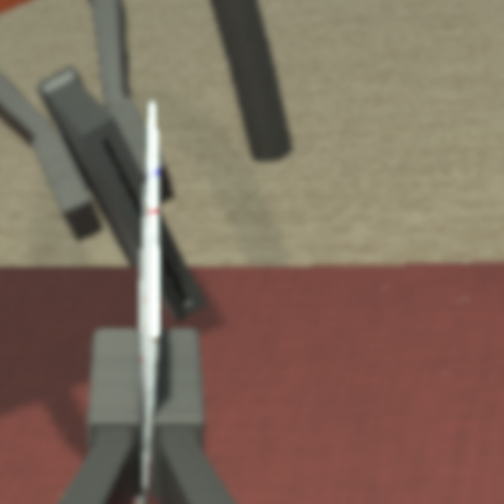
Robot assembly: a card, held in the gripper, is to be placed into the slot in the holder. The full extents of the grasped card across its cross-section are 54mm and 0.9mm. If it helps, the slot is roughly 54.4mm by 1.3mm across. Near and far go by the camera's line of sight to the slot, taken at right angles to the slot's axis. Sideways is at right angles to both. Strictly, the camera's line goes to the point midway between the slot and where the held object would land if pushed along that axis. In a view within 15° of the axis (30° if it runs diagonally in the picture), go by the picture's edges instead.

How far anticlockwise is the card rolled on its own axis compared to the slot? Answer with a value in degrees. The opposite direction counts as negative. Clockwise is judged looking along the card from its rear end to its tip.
-26
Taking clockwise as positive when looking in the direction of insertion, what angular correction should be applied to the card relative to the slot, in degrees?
-26°
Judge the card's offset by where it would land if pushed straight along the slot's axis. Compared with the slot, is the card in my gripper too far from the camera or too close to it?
It's too close to the camera.
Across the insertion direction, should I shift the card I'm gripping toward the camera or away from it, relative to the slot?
I should shift it away from the camera.
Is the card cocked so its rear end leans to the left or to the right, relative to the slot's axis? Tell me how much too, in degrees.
19° left
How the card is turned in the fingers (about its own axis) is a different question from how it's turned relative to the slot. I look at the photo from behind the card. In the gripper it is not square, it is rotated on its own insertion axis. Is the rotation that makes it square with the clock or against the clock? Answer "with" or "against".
against
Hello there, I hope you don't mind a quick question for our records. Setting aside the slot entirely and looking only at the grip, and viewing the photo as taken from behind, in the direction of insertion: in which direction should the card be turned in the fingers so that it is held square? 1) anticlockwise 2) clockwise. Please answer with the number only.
1
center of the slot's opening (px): (148, 226)
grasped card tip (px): (146, 205)
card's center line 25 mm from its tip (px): (146, 262)
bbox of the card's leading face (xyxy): [140, 109, 154, 292]
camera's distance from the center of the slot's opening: 24.9 cm
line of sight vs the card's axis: 30°
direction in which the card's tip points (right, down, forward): [-0.01, -0.44, 0.90]
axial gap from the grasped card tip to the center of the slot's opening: 8.6 mm
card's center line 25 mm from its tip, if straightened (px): (184, 250)
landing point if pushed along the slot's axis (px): (135, 192)
